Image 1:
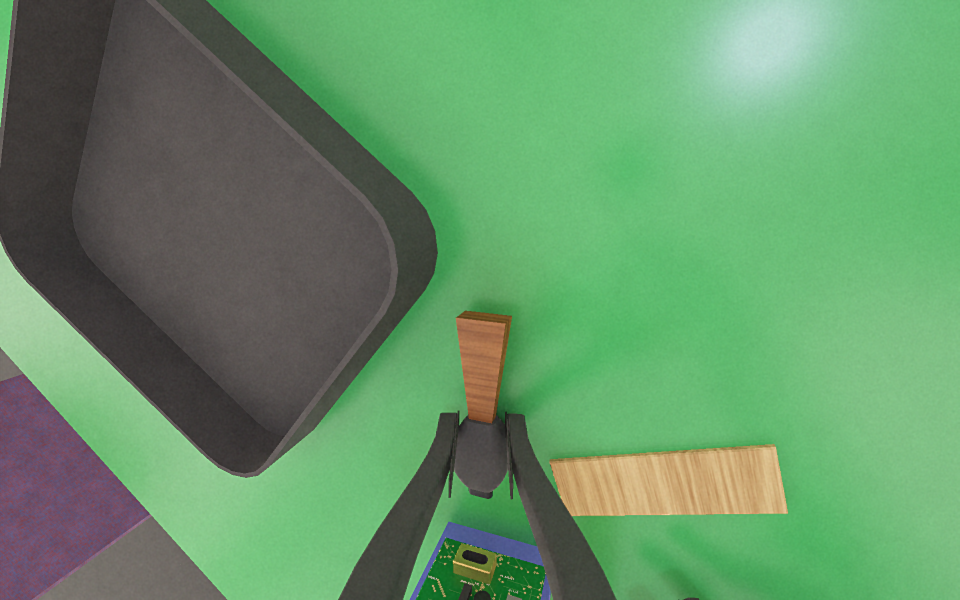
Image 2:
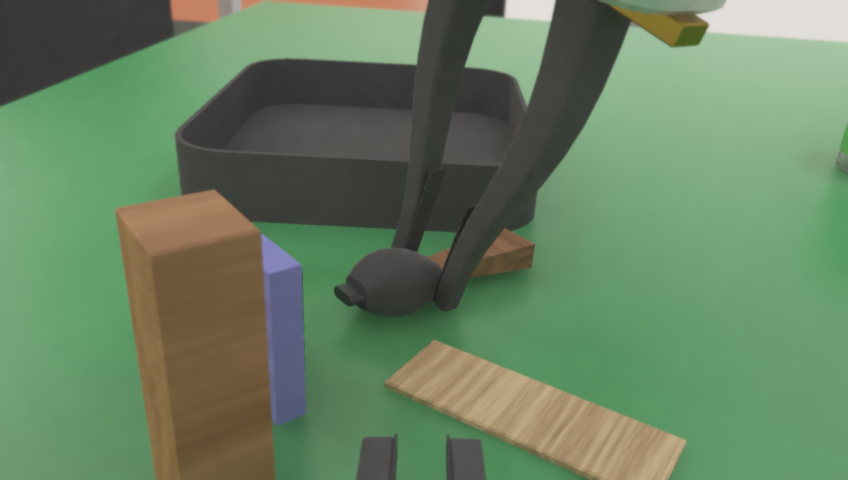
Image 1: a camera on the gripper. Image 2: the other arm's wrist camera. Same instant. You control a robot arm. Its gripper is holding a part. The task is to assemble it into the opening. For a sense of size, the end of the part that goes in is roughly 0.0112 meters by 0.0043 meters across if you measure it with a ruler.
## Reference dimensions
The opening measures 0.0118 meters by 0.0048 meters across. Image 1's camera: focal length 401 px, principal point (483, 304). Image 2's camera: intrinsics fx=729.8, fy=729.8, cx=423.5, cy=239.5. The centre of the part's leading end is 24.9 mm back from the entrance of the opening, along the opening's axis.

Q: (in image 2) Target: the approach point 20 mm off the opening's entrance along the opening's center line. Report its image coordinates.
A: (330, 273)
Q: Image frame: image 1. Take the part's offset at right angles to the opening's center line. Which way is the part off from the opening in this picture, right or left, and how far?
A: Right, 2.7 mm
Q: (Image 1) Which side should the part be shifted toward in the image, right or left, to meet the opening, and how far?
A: Left, 2.7 mm
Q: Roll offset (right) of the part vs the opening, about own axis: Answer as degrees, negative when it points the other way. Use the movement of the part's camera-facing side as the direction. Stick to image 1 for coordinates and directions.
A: 0
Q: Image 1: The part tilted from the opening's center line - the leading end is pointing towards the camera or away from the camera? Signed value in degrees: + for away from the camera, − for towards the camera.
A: -2
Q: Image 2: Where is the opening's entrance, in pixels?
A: (275, 290)
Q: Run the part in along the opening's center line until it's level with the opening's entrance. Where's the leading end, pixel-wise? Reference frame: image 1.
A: (480, 536)
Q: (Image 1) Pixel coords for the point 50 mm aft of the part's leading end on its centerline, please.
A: (482, 392)
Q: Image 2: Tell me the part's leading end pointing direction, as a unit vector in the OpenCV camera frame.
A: [-0.78, 0.20, -0.59]
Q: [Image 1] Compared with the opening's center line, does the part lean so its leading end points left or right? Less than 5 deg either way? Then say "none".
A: none
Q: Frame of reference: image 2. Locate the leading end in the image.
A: (342, 296)
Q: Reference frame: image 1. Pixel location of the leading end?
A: (480, 493)
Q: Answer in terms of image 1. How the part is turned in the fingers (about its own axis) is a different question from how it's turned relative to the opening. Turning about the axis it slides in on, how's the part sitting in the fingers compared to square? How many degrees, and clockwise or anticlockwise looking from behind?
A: 18 degrees clockwise
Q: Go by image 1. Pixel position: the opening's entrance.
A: (475, 557)
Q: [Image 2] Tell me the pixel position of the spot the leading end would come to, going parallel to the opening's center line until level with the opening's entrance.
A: (275, 318)
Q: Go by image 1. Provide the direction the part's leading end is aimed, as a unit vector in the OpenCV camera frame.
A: [-0.02, 0.96, 0.27]
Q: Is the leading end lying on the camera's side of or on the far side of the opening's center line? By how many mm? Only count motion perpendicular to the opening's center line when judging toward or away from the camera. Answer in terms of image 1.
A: far side, 10.4 mm
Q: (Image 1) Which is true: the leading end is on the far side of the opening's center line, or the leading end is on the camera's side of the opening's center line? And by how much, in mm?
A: far side, 10.4 mm
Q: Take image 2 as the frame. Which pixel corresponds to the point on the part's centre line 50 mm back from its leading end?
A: (454, 264)
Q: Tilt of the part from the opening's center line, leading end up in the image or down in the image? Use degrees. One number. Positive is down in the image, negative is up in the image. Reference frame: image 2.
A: -2
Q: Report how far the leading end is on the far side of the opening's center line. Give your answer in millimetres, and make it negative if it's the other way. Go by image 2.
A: 6.7
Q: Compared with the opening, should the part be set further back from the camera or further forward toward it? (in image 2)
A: Further forward
